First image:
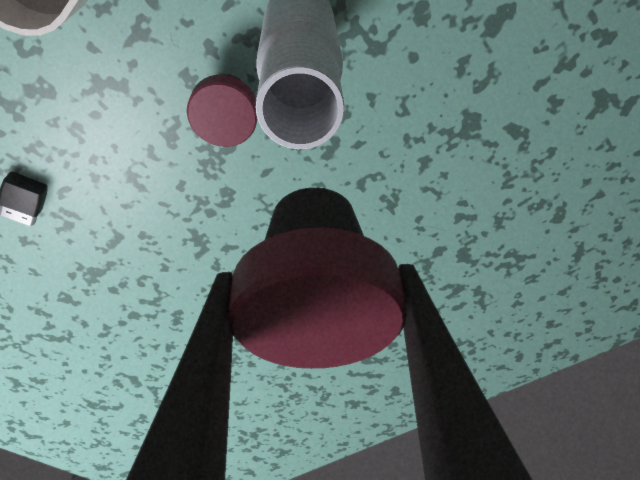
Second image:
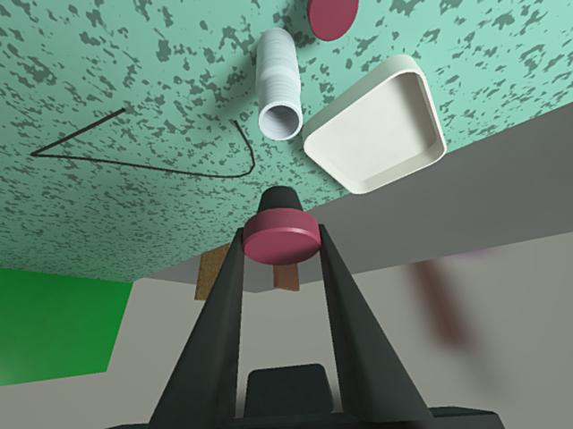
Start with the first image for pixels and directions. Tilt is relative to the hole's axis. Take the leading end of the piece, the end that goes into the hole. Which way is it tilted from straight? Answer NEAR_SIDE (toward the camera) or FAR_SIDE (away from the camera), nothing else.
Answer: NEAR_SIDE
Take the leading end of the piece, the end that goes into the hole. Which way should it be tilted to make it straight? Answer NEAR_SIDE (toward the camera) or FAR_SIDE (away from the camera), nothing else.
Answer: FAR_SIDE
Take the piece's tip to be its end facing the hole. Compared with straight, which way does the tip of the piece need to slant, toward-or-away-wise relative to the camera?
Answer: Away from the camera
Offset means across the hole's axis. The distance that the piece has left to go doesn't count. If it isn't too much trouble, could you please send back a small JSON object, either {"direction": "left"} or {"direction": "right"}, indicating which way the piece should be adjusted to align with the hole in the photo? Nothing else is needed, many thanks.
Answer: {"direction": "left"}
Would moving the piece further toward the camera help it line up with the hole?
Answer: No
